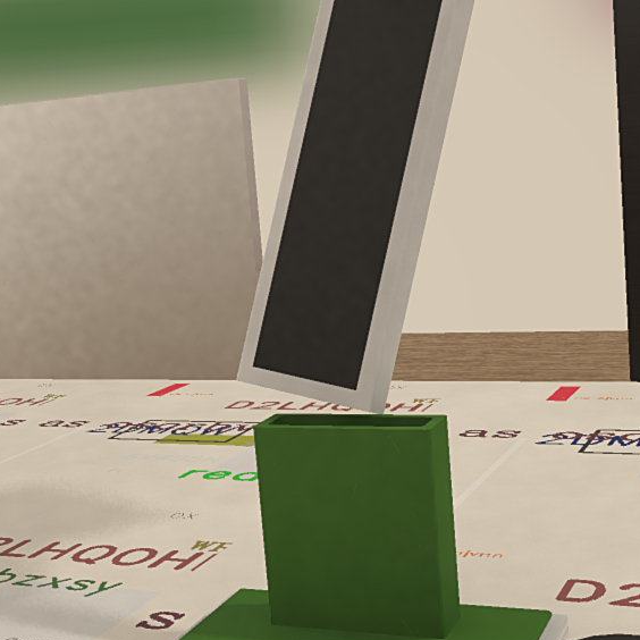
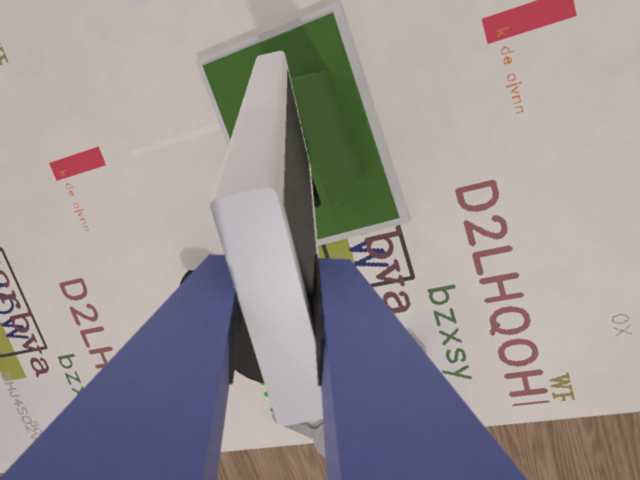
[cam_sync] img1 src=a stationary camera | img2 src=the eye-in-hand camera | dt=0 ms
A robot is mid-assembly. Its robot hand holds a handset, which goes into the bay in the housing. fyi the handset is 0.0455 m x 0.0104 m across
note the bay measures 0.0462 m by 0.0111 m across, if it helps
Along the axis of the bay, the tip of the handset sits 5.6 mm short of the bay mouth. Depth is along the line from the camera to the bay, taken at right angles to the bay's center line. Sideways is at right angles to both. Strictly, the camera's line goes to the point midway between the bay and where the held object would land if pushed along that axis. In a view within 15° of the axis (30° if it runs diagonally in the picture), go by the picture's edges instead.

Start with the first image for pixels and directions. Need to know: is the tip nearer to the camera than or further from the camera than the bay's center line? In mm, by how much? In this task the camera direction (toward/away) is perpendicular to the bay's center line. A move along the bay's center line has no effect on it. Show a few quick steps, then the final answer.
The first image: tip at (308,397), bay at (349,421)
The second image: tip at (284,115), bay at (289,153)
Let g be the gap along the axis, d the offset away from the first image's camera, and s the offset to the right in the first image
s ≈ -10.9 mm
In the first image it looks 7.7 mm out along the axis: 0.98 g + 0.22 d = 7.7
In the second image it looks -5.3 mm out along the axis: 0.38 g - 0.91 d - 0.18 s = -5.3
Solving: g = 5.5 mm, d = 10.3 mm
Answer: further, 10.3 mm
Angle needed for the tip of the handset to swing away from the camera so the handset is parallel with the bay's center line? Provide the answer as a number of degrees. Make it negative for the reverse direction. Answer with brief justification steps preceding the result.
If it were straight, the handset would be seen about 78° from end-on
It's seen about 88° from end-on
Its tail end leans 88 - 78 = 10° further from the camera, so its tip points nearer to the camera
Answer: +10
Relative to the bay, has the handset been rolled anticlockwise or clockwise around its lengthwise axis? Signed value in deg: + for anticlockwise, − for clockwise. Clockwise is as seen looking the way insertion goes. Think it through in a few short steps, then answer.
Across its tip, its midline runs from (243,381) to (377,413)
Matched to the bay, that would run from (238,380) to (382,414)
So it's rolled about 9° clockwise
Answer: -9
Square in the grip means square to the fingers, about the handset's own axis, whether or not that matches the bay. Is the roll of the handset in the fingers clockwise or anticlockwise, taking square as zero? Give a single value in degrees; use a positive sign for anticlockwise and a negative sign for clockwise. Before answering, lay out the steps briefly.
Across its tip, its midline runs from (243,381) to (377,413)
Square in the fingers, that would run from (256,384) to (364,411)
So it's rolled about 15° anticlockwise
Answer: +15
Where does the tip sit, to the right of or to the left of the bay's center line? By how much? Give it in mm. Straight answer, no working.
left, 10.9 mm
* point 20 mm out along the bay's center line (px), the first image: (343,350)
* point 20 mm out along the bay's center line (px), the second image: (270,164)
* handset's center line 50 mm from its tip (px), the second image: (282,157)
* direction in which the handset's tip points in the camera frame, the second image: [-0.04, -0.43, 0.90]
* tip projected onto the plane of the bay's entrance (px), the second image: (289,113)
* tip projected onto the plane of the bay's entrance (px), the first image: (309,416)
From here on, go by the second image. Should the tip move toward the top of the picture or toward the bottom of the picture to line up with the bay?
down
